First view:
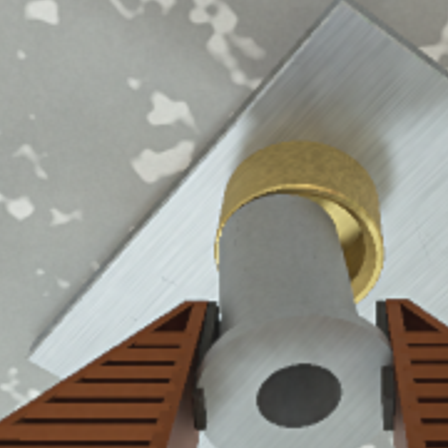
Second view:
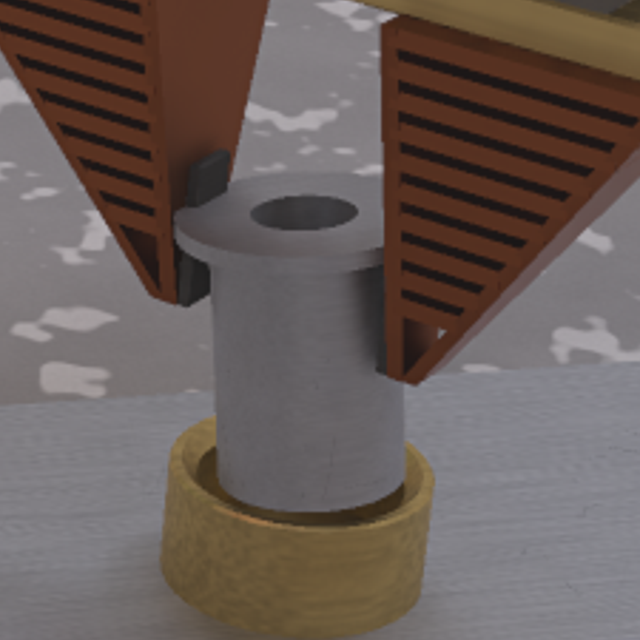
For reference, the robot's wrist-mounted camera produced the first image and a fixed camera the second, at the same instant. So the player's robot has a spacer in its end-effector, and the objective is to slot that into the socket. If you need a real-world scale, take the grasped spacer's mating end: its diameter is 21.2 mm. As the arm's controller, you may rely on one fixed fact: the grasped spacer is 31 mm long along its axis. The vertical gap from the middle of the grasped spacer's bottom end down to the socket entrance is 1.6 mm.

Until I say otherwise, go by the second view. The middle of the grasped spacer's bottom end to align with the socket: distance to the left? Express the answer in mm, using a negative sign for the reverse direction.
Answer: 1.2

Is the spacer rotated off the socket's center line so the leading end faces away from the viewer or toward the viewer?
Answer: toward

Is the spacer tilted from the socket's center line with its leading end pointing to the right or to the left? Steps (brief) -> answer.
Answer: Leading end at (311, 473)
30 mm back along its center line: (304, 224)
If it were straight, that would be at (338, 232)
The difference has a component of 34.5 px to the left
At about 9.11 px/mm, that's 34.5 / 9.11 = 3.8 mm
Its rear end leans asin(3.8 / 30) = 7° that way, so its leading end points to the right
Answer: right

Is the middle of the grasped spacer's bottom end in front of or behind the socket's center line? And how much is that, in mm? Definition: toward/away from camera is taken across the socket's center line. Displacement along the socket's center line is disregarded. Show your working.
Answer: The second view: leading end at (311, 473), socket at (302, 464)
The first view: leading end at (278, 244), socket at (299, 256)
Let g be the gap along the axis, d the offset away from the second view's camera, and s the offset to the right in the second view
s ≈ 1.2 mm
In the second view it looks -0.9 mm out along the axis: 0.89 g + 0.46 d = -0.9
In the first view it looks -3.6 mm across the axis (right is positive): 0.51 d - 0.86 s = -3.6
Solving: g = 1.6 mm, d = -5.0 mm
Answer: 5.0 mm in front
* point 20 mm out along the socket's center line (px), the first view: (295, 346)
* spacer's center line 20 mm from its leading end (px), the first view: (290, 333)
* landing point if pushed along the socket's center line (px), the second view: (310, 486)
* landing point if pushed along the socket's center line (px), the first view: (279, 238)

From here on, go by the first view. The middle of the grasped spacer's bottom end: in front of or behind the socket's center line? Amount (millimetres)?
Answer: 3.8 mm in front

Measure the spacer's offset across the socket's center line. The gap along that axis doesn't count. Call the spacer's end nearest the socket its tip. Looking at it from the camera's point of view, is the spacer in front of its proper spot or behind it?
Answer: front

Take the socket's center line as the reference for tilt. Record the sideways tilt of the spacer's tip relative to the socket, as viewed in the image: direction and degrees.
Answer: Left, 8°

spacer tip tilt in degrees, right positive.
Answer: -8
